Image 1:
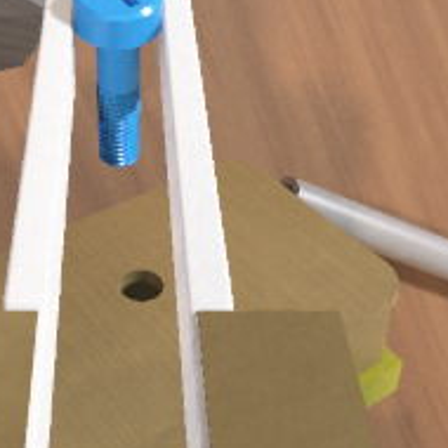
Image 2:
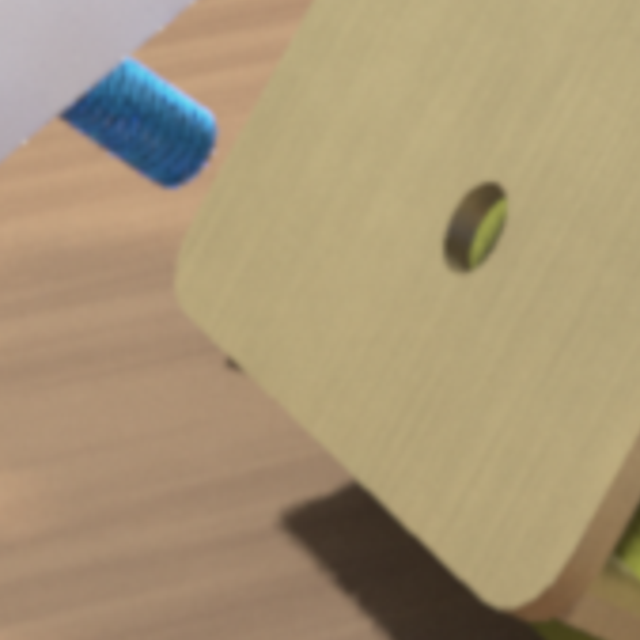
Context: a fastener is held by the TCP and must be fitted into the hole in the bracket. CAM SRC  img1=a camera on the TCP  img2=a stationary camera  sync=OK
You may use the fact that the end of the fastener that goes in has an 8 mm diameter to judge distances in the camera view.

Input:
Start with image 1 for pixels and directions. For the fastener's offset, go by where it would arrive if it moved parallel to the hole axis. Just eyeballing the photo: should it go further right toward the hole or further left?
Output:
It should go further right.
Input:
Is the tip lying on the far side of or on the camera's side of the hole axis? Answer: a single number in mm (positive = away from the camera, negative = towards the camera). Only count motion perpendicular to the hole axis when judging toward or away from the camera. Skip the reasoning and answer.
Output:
2.7
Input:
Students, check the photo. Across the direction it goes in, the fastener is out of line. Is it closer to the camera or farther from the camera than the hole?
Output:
Farther
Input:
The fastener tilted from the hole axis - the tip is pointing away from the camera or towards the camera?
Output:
away
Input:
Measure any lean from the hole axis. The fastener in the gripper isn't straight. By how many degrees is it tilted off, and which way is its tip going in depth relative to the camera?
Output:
10°, tip away from the camera
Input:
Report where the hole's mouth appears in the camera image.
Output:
[141, 285]
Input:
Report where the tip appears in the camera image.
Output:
[119, 153]
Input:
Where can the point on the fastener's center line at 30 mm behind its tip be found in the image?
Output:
[118, 29]
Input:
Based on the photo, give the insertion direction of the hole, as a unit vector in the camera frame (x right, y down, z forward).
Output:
[0.00, 0.88, 0.47]
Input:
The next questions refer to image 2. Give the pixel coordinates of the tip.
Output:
[186, 151]
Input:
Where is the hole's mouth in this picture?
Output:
[475, 227]
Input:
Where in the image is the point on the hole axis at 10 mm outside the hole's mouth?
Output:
[389, 186]
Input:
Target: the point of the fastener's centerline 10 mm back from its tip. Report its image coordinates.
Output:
[107, 97]
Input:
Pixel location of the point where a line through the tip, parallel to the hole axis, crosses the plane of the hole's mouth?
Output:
[460, 283]
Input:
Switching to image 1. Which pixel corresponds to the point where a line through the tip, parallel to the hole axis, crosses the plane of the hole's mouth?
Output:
[119, 275]
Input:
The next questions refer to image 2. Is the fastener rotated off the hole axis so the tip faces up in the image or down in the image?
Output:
down
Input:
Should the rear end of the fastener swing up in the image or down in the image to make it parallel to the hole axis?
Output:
down
